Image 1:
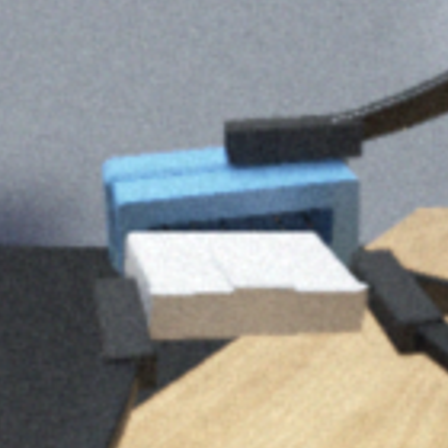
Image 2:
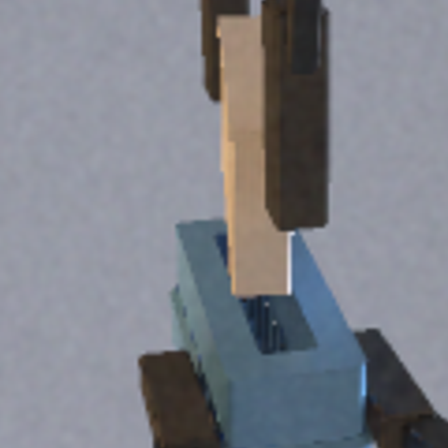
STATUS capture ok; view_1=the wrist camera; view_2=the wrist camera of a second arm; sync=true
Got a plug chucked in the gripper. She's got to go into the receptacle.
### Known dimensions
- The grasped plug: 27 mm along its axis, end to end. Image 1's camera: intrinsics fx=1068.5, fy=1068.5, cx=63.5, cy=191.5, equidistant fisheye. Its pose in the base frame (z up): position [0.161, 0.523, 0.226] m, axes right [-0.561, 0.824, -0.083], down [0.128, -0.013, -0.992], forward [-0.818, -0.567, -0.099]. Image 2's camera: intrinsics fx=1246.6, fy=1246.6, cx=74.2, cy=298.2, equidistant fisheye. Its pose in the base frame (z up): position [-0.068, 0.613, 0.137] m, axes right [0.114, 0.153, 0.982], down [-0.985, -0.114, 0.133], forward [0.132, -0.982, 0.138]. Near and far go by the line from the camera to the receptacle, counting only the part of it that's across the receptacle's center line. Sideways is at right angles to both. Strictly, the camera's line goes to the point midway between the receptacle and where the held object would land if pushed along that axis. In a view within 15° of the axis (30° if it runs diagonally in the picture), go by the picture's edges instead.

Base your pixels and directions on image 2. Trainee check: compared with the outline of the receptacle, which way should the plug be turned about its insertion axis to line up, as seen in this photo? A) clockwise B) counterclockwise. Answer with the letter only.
B

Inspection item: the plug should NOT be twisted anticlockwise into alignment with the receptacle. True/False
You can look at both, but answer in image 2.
False

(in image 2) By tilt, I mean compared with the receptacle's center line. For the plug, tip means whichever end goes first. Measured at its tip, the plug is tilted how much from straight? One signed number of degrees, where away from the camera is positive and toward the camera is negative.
+5°

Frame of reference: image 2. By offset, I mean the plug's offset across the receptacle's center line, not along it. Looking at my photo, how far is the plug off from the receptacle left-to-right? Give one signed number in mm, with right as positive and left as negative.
-1.2 mm

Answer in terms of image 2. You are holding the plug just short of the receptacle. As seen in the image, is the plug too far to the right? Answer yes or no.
No

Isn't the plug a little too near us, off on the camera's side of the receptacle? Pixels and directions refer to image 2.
No

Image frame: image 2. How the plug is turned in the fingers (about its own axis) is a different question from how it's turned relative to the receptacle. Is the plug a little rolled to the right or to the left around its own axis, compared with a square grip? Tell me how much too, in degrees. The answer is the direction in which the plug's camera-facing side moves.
left, 8°
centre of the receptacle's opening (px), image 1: (242, 235)
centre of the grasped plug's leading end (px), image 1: (221, 253)
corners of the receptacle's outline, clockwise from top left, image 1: (147, 225), (333, 206), (333, 244), (149, 264)
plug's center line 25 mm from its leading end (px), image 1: (257, 308)
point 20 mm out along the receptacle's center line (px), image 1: (263, 276)
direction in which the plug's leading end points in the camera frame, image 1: [-0.13, -0.34, 0.93]
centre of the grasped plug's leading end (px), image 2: (254, 226)
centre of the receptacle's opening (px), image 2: (262, 286)
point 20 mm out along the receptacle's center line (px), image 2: (261, 168)
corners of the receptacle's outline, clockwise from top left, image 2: (212, 234), (263, 229), (320, 348), (260, 355)
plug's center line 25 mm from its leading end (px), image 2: (254, 81)
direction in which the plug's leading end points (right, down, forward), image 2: [0.07, 0.83, 0.56]
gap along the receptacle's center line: 7.5 mm
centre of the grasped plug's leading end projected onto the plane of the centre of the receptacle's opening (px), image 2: (254, 269)
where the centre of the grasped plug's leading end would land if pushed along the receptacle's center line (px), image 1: (214, 238)

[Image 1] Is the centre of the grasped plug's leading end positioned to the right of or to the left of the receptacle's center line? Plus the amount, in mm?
left, 5.5 mm

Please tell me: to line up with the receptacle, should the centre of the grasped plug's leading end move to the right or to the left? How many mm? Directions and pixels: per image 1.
right, 5.5 mm
